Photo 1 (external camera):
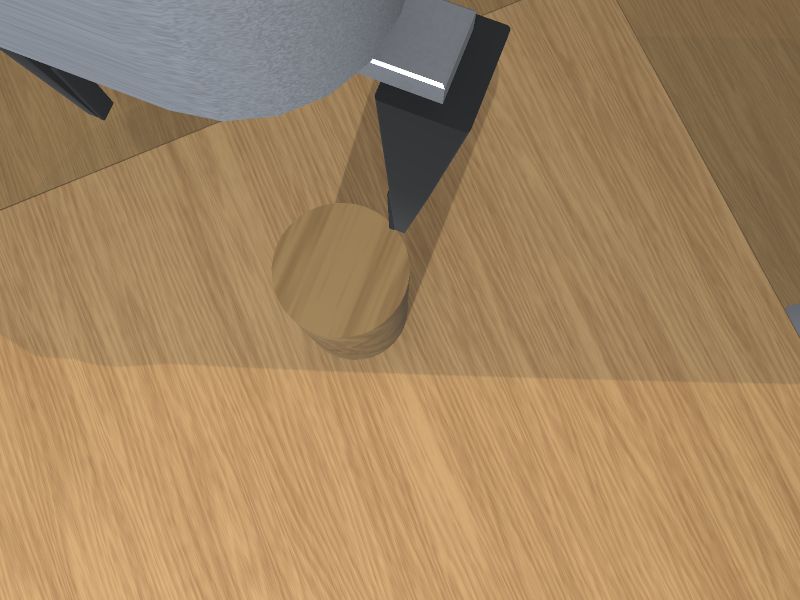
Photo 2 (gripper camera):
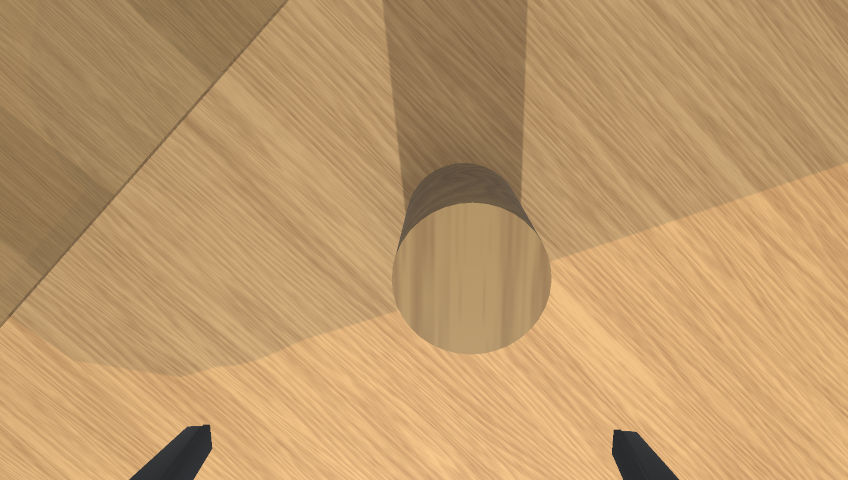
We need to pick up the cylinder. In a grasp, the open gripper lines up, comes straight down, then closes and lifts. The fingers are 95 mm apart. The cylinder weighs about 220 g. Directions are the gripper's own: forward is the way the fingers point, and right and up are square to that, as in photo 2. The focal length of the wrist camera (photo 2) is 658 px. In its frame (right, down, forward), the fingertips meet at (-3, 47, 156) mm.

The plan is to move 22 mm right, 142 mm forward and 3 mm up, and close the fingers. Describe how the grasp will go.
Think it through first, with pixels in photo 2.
Open fingertips: (367, 258) and (581, 259)
Their height above the table: 86 mm
Way in: clear.
The fingers overlap it by 25 mm from their tips.
Width at the pads: 65 mm
Once gripped, the pads press on it head-on.
Weight: about 220 g
Center of mass: (466, 245), 3 mm horizontally from the middle of where it's gripped
The pads can hold that.
Answer: It's held firmly, and lifts cleanly.

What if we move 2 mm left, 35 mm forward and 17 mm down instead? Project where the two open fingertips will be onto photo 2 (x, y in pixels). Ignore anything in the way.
(250, 422) and (572, 425)

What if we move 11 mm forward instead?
(227, 411) and (600, 416)
